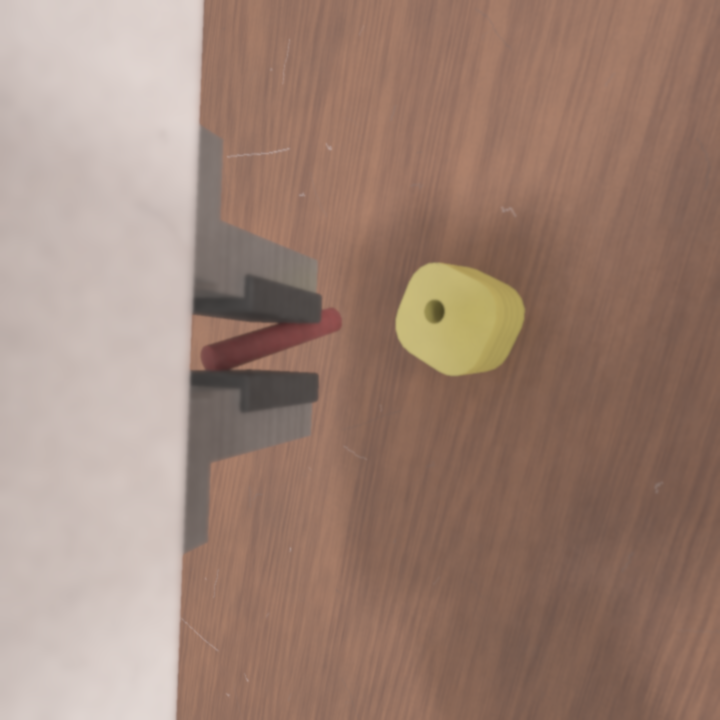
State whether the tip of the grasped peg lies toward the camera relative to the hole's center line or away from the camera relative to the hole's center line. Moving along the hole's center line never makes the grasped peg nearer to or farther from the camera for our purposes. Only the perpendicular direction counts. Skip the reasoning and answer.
Away

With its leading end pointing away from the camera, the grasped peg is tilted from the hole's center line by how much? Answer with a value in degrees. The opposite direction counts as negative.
-3

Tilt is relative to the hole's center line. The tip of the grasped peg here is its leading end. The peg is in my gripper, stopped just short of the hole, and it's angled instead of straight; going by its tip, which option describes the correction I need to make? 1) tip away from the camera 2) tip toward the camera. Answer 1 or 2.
1

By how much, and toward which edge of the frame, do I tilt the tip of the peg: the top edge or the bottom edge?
14° toward the bottom edge

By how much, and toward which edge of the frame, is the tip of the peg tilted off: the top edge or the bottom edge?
14° toward the top edge

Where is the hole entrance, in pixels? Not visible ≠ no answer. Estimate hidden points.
[434, 311]

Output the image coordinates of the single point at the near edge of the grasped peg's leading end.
[343, 319]

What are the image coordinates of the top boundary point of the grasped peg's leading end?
[332, 306]

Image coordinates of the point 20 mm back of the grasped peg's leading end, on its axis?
[268, 341]

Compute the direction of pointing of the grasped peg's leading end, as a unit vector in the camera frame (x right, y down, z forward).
[0.68, -0.28, 0.68]

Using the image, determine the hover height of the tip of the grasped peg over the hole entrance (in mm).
24.8

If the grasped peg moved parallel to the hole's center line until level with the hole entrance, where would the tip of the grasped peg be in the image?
[396, 319]
